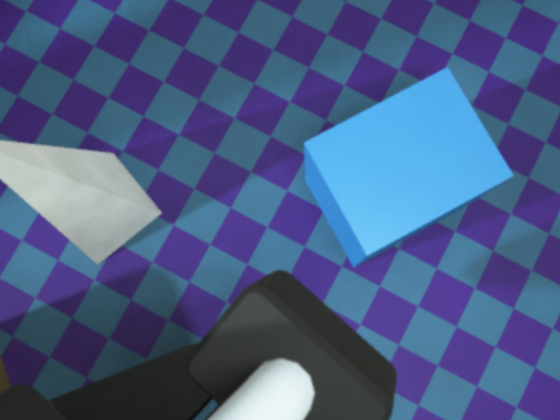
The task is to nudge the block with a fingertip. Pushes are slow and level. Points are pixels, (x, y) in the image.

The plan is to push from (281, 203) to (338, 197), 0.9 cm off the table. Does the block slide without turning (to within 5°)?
Yes.
